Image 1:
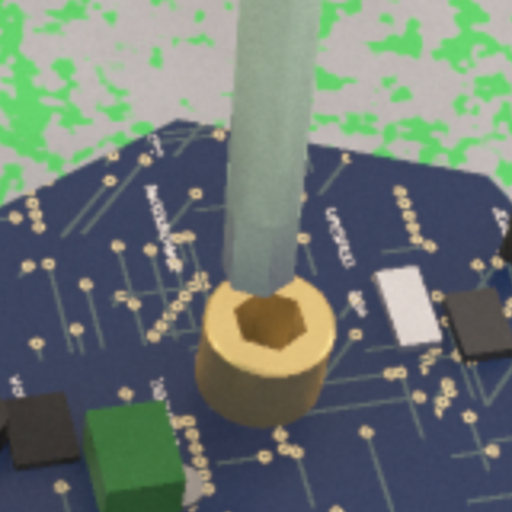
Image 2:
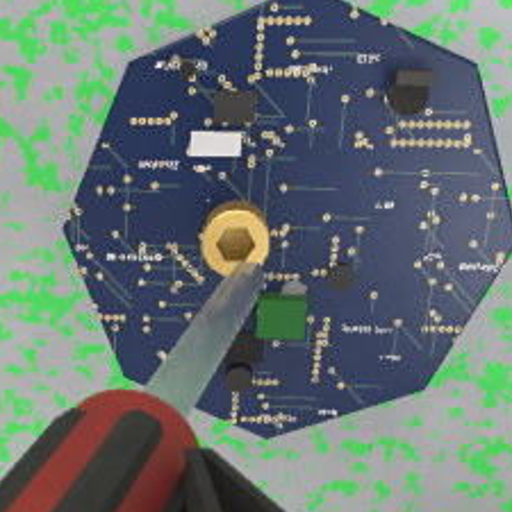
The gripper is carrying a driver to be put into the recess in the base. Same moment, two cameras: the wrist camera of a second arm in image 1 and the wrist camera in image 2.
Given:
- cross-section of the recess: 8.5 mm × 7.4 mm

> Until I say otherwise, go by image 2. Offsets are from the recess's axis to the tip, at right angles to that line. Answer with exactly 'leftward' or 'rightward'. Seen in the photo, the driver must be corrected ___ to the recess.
leftward

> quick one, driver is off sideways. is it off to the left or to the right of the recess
to the right

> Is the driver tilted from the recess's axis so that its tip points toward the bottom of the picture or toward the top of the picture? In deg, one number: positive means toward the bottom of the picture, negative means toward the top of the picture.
-1

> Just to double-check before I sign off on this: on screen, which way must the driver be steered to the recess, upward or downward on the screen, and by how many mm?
Upward, 3.6 mm

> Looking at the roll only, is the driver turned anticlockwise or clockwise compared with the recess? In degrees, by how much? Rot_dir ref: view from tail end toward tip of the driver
Clockwise, 1 degree

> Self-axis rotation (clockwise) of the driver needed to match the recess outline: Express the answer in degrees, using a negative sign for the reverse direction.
-1

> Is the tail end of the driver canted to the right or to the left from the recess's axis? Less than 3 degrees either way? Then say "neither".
Left

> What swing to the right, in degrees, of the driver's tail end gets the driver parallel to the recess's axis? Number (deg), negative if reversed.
11
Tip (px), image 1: (257, 276)
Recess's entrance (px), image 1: (270, 320)
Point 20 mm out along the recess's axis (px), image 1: (294, 202)
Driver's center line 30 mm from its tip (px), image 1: (277, 39)
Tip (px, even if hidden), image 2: (248, 277)
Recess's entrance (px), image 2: (235, 244)
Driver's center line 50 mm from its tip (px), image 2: (193, 360)
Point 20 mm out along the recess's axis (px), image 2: (235, 269)
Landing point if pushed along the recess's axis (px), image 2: (247, 262)
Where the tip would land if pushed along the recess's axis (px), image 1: (244, 344)

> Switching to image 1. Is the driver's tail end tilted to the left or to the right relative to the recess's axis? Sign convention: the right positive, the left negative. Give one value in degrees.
-5

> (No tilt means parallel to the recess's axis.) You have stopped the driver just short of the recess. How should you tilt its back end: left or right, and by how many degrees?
Right, 5°
